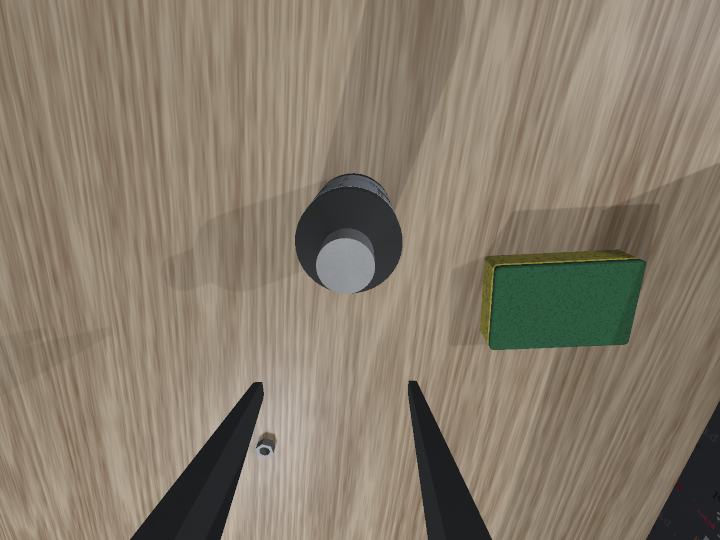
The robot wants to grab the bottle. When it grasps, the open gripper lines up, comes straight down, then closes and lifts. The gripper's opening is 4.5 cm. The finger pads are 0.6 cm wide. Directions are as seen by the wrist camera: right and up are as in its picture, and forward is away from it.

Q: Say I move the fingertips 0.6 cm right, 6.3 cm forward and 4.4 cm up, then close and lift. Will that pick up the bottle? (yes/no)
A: yes
